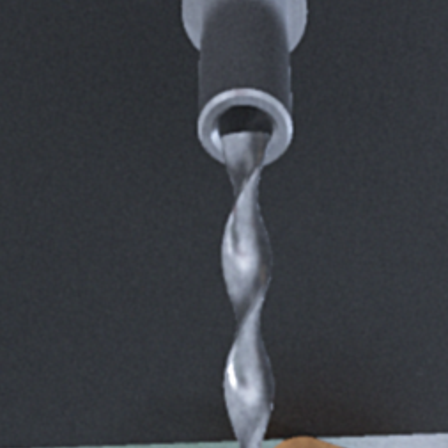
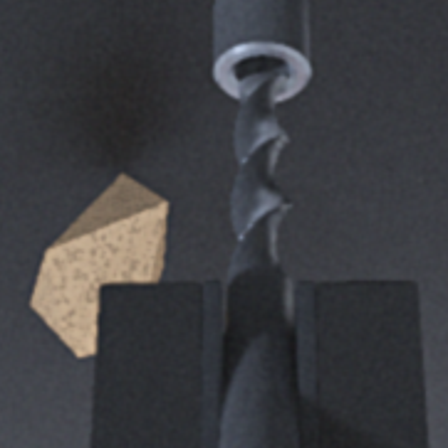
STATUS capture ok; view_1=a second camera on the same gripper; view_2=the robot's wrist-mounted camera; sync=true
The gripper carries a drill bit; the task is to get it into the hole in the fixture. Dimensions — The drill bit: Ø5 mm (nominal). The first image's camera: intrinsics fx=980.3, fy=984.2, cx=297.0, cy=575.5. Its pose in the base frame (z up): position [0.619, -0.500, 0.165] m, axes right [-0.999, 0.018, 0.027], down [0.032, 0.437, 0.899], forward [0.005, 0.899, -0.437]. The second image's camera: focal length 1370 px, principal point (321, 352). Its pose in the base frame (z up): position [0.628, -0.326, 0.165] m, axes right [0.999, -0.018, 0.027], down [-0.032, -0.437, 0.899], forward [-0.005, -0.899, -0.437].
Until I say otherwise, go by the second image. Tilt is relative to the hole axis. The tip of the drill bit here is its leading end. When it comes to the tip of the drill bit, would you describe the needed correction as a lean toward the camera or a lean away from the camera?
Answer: Toward

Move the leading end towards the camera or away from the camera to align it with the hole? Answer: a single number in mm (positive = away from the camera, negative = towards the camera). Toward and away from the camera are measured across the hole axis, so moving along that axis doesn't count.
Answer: -0.2

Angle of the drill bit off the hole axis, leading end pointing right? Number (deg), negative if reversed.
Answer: 0
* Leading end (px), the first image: (245, 137)
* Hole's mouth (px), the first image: (245, 133)
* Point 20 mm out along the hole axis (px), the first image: (245, 290)
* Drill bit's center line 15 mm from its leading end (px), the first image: (247, 292)
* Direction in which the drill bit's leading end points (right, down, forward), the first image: [-0.01, -1.00, -0.06]
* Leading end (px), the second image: (262, 83)
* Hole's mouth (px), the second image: (262, 76)
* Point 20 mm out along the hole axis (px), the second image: (264, 256)
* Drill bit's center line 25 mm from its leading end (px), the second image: (261, 210)
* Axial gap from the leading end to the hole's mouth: 0.7 mm
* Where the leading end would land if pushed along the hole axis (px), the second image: (262, 77)
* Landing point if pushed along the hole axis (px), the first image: (245, 131)
